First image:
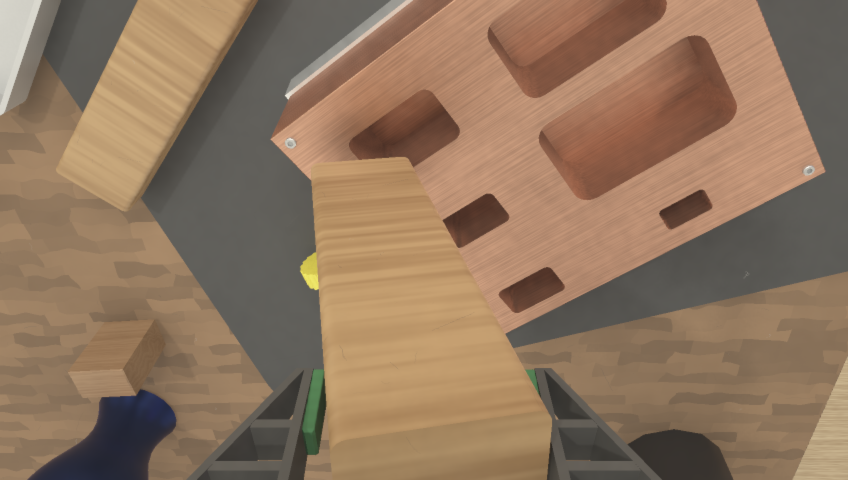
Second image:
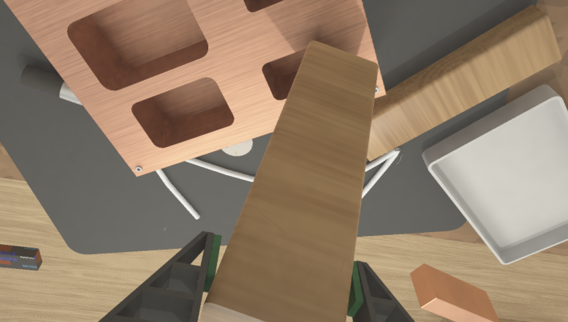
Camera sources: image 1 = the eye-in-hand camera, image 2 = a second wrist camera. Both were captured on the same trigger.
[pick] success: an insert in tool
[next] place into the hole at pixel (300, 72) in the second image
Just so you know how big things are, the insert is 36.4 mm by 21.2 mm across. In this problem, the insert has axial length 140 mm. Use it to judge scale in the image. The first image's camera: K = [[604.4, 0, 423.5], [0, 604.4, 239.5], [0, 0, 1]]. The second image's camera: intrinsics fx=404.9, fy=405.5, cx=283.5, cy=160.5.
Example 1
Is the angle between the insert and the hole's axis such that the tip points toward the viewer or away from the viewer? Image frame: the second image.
Toward

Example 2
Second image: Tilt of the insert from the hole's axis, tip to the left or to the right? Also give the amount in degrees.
14.5 deg right

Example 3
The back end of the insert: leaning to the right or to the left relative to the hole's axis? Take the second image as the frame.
Left

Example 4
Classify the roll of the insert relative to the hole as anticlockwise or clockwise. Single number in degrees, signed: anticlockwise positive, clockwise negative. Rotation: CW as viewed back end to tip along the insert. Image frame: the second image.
-36.6

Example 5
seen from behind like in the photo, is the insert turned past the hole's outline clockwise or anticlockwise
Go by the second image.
clockwise

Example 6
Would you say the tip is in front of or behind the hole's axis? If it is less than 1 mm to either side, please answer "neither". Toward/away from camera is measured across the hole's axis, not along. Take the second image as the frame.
In front

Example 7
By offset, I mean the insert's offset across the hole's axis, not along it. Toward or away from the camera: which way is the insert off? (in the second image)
Toward the camera
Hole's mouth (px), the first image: x=404, y=138
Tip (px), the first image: x=362, y=187
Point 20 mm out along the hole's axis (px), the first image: x=402, y=164
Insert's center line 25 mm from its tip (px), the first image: x=369, y=212
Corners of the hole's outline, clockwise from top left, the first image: x=344, y=143, x=426, y=85, x=464, y=133, x=383, y=186
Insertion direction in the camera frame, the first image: [0.00, -0.59, 0.81]
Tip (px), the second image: x=338, y=69
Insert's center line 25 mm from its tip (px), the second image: x=330, y=96
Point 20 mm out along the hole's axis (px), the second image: x=302, y=89
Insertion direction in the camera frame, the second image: [0.00, -0.59, 0.81]
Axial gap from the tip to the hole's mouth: 14.4 mm
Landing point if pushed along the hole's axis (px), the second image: x=335, y=58
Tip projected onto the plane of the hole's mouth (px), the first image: x=365, y=168
